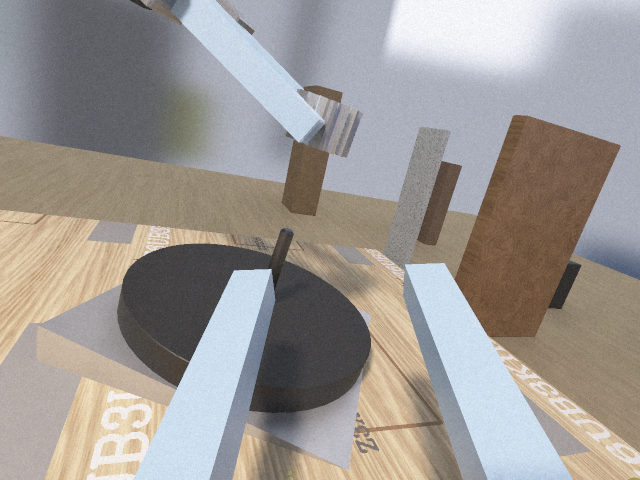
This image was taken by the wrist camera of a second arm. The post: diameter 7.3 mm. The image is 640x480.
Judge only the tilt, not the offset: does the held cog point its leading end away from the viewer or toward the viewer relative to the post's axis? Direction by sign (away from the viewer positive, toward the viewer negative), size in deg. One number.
0

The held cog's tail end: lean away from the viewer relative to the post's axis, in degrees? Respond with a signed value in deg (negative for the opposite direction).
0

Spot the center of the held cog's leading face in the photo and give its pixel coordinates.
(315, 145)

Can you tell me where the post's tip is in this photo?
(288, 229)

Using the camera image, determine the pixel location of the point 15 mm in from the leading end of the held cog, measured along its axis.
(326, 114)

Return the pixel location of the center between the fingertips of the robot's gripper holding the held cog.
(323, 134)

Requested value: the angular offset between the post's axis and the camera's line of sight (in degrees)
73

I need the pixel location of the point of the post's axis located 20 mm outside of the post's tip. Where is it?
(300, 193)

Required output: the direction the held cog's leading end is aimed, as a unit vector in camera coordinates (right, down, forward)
[-0.33, 0.89, 0.31]

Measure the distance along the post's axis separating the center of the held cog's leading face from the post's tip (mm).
44
